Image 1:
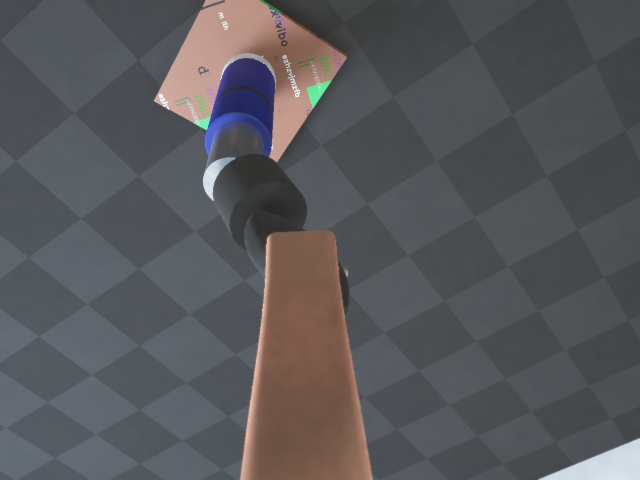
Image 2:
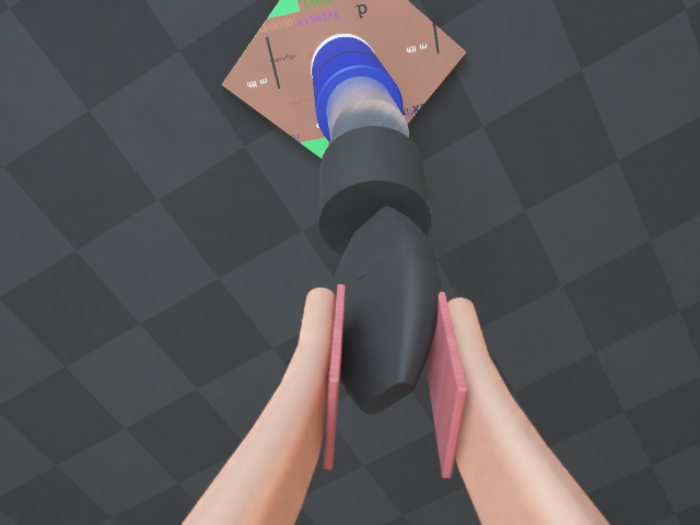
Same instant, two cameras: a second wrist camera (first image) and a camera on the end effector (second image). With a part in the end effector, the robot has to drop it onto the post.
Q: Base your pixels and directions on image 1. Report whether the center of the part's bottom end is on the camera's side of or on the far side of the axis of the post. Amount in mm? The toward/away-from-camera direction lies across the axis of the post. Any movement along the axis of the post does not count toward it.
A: Camera's side, 1.5 mm
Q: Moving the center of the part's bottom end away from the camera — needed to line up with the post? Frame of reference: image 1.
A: Yes
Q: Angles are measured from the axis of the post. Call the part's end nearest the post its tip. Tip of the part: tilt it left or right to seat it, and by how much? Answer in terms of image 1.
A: Right by 20°
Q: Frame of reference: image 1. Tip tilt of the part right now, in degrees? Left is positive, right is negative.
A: +20°
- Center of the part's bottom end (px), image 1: [249, 188]
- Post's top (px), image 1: [232, 183]
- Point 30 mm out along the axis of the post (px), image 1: [223, 233]
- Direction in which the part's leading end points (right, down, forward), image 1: [-0.38, -0.53, 0.76]
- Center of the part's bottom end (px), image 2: [371, 168]
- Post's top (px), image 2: [370, 138]
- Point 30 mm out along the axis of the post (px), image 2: [385, 178]
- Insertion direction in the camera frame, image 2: [-0.06, -0.44, 0.90]
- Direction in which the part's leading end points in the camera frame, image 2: [-0.01, -0.72, 0.69]
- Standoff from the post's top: 4.3 mm
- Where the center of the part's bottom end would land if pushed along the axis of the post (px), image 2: [369, 162]
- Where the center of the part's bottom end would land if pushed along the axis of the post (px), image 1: [250, 181]
